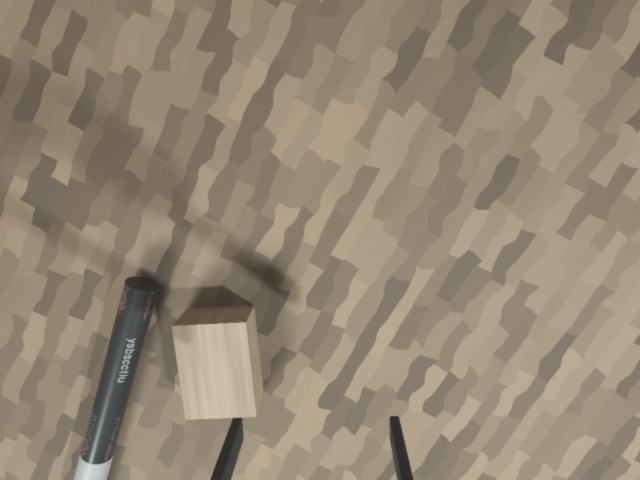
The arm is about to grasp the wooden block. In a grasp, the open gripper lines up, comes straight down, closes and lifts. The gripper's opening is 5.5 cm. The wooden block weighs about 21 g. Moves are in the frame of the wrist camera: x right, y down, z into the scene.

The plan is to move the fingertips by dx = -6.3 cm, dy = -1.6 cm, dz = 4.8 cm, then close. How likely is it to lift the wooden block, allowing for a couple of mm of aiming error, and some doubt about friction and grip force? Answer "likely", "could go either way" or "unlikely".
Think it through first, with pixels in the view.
Open fingertips: (132, 352) and (243, 351)
Their height above the table: 1.3 cm
Way in: a finger hits the wooden block at (246, 350).
Answer: unlikely

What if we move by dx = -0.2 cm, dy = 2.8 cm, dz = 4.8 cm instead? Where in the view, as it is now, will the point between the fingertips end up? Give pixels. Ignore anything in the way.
(312, 442)

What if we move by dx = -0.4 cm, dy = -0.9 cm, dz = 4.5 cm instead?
(308, 367)

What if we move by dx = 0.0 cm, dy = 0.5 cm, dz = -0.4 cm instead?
(315, 444)
